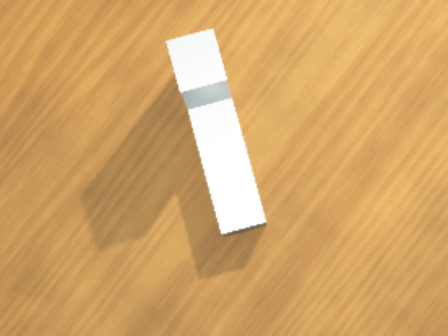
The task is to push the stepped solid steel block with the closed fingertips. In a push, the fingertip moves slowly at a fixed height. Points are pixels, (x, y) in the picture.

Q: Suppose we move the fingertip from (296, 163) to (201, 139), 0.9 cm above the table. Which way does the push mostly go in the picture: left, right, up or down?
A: left

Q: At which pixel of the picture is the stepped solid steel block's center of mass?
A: (213, 116)

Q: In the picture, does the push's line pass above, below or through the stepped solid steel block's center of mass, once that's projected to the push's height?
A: Below it

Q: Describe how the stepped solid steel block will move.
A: It slides, and turns clockwise by about 35° (seen from above).
